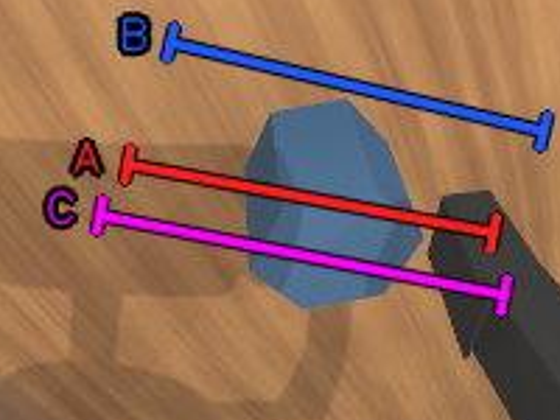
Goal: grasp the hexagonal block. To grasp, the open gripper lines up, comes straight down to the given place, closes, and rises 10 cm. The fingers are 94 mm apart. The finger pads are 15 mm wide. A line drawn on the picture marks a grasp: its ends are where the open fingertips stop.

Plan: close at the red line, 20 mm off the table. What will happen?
It's held firmly, and lifts cleanly.
